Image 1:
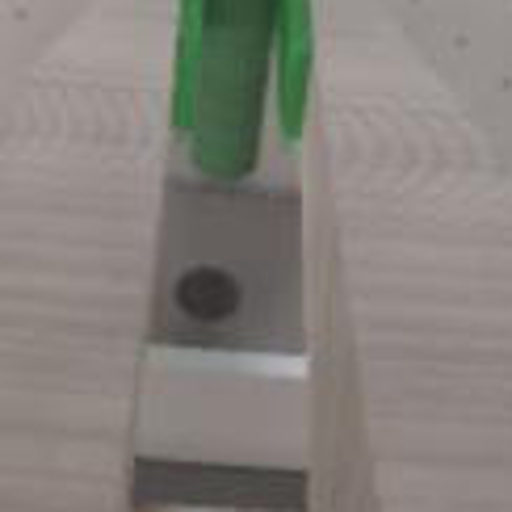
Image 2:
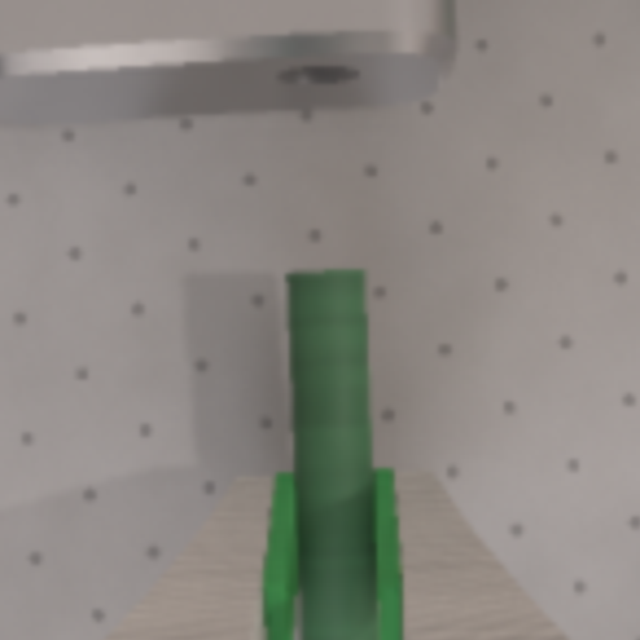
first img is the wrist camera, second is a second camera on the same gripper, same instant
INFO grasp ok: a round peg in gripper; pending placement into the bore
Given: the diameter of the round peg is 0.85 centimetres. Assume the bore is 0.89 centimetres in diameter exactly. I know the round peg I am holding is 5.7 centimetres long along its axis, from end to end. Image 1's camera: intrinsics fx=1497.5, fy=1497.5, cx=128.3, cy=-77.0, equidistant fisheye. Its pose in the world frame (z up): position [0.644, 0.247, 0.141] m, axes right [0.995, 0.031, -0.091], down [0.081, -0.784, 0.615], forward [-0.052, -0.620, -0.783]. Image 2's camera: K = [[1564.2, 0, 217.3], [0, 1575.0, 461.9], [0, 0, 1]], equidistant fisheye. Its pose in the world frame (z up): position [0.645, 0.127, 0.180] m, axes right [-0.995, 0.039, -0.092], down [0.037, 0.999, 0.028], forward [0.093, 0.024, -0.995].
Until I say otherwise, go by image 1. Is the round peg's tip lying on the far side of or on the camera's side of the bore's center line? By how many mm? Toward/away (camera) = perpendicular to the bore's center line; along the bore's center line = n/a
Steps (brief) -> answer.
Image 1: tip at (224, 157), bore at (208, 293)
Image 2: tip at (325, 271), bore at (317, 75)
Let g be the gap along the axis, d the offset away from image 1's camera, and s the offset to the right in image 1
s ≈ 0.0 mm
In image 1 it looks 16.9 mm out along the axis: 0.61 g + 0.79 d = 16.9
In image 2 it looks 20.7 mm out along the axis: 0.98 g + 0.22 d = 20.7
Solving: g = 19.7 mm, d = 6.1 mm
=> far side, 6.1 mm
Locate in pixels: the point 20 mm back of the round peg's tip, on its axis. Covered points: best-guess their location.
(237, 32)
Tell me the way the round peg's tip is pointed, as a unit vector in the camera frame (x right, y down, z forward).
[-0.03, 0.82, 0.58]
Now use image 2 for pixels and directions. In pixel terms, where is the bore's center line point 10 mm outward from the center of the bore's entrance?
(322, 170)
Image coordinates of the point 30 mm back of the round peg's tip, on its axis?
(337, 554)
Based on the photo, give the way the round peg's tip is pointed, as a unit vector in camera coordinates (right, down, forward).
[-0.05, -1.00, -0.08]
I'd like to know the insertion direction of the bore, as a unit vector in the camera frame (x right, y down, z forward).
[-0.04, -1.00, -0.02]
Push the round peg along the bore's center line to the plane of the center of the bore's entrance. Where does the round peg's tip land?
(316, 87)
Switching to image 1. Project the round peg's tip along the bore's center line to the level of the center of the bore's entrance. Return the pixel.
(212, 258)
